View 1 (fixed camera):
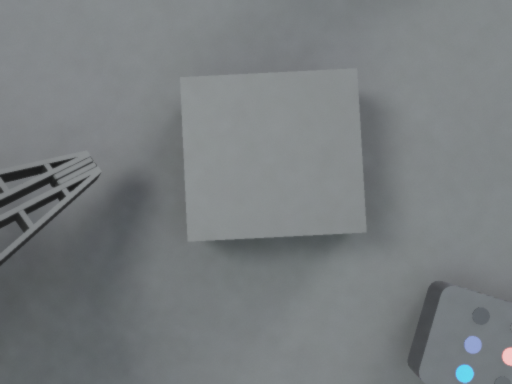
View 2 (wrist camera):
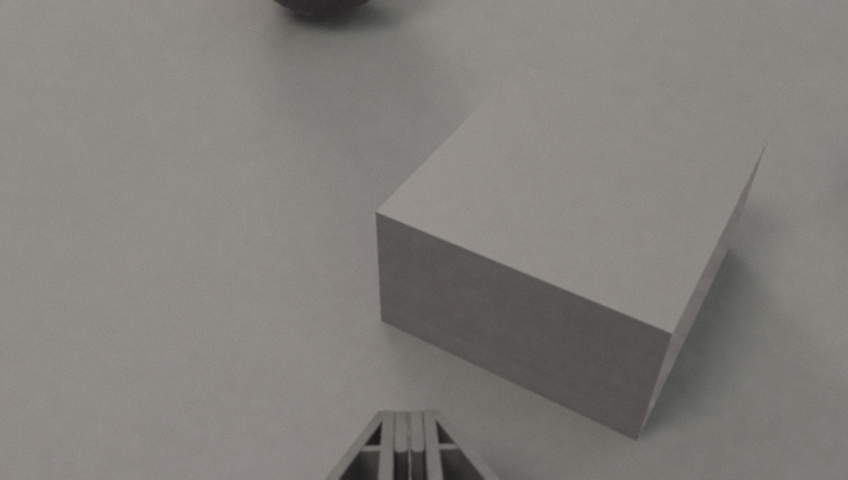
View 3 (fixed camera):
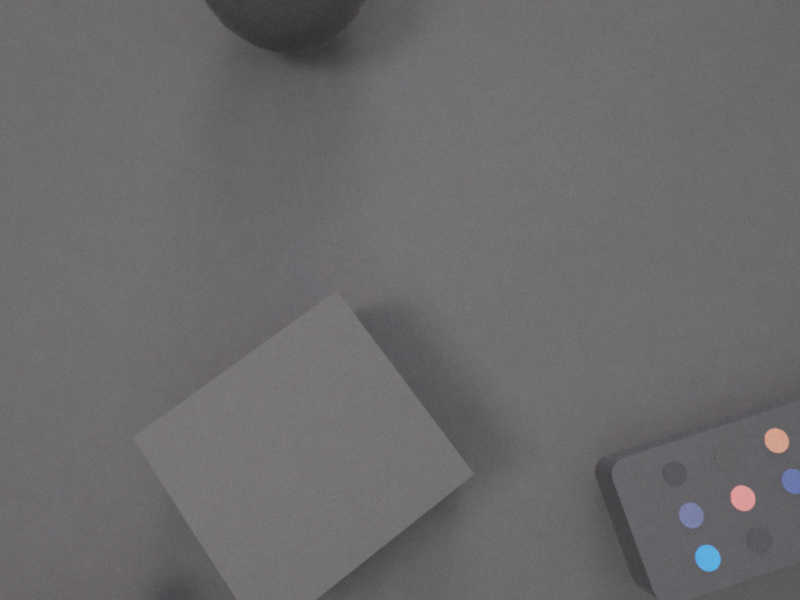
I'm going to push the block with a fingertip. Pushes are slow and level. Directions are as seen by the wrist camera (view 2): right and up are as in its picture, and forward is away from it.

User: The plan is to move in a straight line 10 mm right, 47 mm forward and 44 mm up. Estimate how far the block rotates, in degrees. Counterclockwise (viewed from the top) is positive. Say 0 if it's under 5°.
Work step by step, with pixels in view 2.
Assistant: The push goes from [409, 434] to [455, 188].
In view 2, it goes mostly up.
The center of mass is at [572, 231]. Projected to the push's height, it's at [577, 200].
The push's line passes left of the center of mass.
Pushing up, left of the center of mass, turns it clockwise.
Answer: -29

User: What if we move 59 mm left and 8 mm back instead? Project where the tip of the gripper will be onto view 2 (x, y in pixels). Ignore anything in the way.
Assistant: [34, 446]
